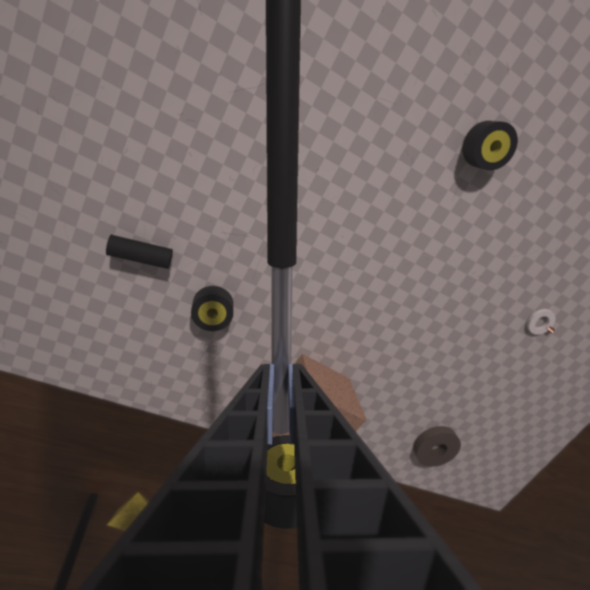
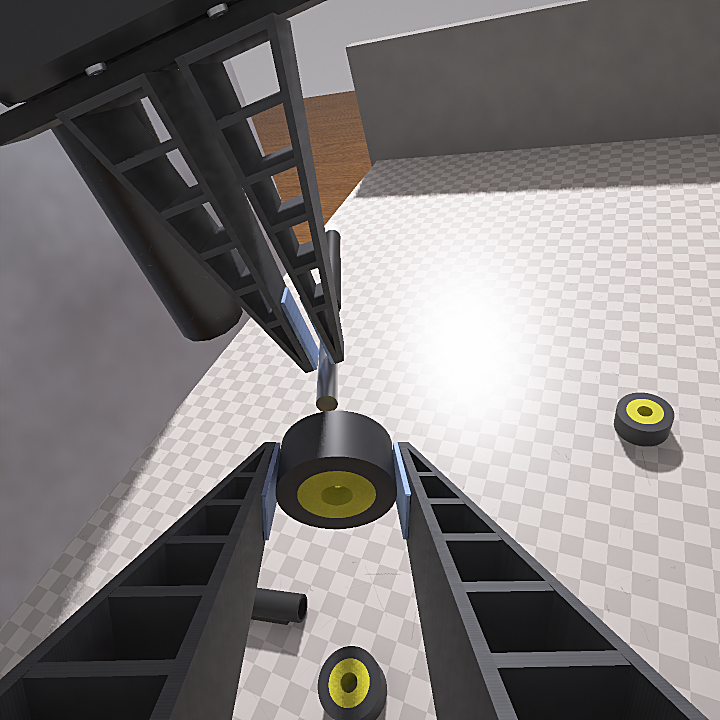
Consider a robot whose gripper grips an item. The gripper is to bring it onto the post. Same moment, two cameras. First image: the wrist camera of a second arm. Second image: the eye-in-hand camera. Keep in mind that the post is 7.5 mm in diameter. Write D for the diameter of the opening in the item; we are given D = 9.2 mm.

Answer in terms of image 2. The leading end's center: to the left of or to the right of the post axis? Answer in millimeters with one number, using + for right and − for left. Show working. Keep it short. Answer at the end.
Leading end at (337, 447), post at (326, 404)
Gap along the axis ≈ 19.3 mm
Pushed straight on, it lands at (337, 406)
Its miss has a component of 10.4 px right
Scale that way ≈ 2.94 px/mm
Offset = 10.4 / 2.94 = 3.5 mm
Answer: 3.5
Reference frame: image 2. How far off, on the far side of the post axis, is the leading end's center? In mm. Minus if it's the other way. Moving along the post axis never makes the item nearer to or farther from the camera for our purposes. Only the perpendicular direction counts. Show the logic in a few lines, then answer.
Image 2: leading end at (337, 447), post at (326, 404)
Image 1: leading end at (287, 462), post at (281, 428)
Let g be the gap along the axis, d the offset away from image 2's camera, and s the offset to the right in image 2
s ≈ 3.5 mm
In image 2 it looks 13.3 mm out along the axis: 0.65 g + 0.76 d - 0.01 s = 13.3
In image 1 it looks 13.8 mm out along the axis: 0.79 g - 0.56 d - 0.24 s = 13.8
Solving: g = 19.3 mm, d = 1.1 mm
Answer: 1.1
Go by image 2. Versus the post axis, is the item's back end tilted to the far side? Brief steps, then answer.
If it were straight, the item would be seen about 45° from end-on
It's seen about 50° from end-on
Its back end leans 50 - 45 = 5° to the far side, so its leading end points to the near side
Answer: Yes
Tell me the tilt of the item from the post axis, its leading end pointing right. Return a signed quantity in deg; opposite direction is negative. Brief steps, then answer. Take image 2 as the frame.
Leading end at (337, 447)
10 mm back along its center line: (336, 474)
If it were straight, that would be at (336, 472)
The difference has a component of 0.0 px left
At about 3.43 px/mm, that's 0.0 / 3.43 = 0.0 mm
Its back end leans asin(0.0 / 10) = 0° that way
Answer: 0
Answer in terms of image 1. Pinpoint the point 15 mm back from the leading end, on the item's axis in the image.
(286, 488)
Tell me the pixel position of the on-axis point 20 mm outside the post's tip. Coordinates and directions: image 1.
(280, 468)
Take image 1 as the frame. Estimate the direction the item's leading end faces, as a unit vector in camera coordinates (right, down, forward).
[0.05, -0.92, -0.38]
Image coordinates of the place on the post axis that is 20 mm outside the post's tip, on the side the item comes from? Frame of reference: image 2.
(325, 446)
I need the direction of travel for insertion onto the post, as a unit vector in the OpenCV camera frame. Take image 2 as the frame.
[-0.04, -0.58, 0.82]
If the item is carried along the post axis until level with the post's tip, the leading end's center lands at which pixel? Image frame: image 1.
(288, 424)
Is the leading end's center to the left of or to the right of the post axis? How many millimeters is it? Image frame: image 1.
Right, 2.8 mm
